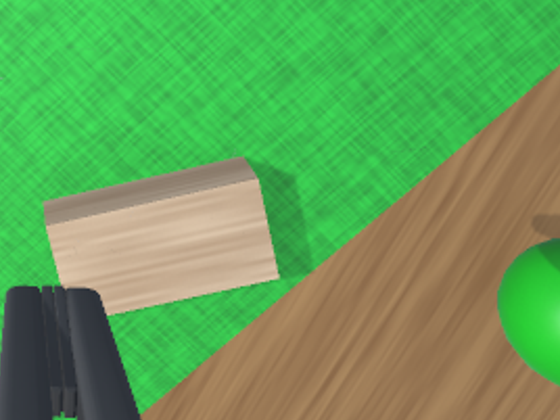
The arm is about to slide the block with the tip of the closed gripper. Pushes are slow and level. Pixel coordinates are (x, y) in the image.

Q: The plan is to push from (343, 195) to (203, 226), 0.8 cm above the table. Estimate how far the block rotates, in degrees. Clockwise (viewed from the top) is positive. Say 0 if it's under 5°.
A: 0

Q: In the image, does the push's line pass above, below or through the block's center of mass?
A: Through it

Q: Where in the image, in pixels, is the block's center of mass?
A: (157, 238)

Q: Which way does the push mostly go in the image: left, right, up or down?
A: left
